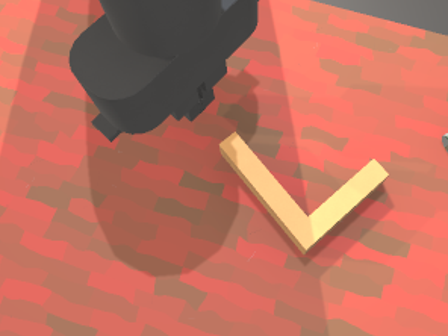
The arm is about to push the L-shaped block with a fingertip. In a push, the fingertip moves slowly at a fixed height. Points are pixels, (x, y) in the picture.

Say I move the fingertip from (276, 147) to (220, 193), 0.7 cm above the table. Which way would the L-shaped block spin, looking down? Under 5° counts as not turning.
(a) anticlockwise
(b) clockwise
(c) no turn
a
